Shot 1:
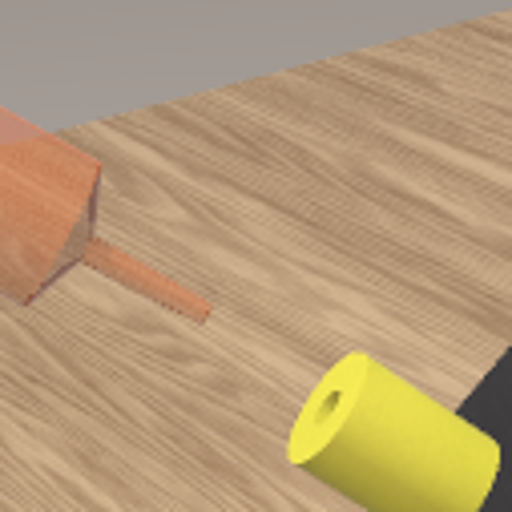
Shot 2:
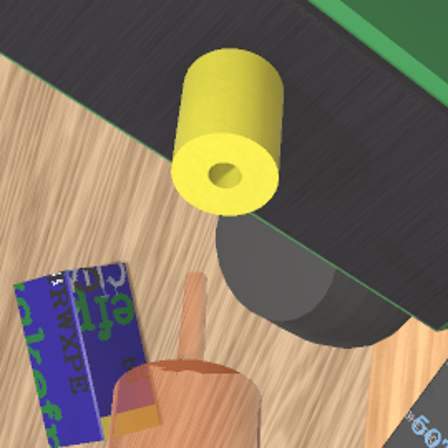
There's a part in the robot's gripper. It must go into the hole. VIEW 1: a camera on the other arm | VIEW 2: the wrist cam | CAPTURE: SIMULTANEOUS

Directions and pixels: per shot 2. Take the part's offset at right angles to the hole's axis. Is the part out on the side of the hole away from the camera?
Yes

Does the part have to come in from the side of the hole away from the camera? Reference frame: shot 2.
Yes

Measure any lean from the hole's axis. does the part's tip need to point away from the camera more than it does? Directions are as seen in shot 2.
yes

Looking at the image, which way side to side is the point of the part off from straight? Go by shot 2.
Left

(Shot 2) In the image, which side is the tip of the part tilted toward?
Left

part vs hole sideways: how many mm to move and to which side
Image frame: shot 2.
2.3 mm, right
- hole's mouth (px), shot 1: [327, 407]
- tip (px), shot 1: [206, 314]
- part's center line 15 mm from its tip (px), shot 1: [91, 251]
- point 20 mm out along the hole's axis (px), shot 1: [187, 315]
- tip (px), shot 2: [196, 277]
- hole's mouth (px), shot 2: [225, 175]
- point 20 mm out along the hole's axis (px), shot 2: [214, 275]
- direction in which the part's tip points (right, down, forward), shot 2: [0.00, -0.86, 0.51]
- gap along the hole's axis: 17.0 mm
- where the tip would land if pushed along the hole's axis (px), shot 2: [206, 194]
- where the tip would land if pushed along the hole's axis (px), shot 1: [323, 391]

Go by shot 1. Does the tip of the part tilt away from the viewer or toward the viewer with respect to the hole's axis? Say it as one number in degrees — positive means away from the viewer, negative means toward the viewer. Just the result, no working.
-9

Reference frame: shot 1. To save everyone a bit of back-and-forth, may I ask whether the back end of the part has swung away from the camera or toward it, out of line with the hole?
Away

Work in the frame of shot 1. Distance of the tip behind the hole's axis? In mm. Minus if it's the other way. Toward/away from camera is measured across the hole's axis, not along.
+4.3

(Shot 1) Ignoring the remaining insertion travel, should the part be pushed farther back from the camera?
No.
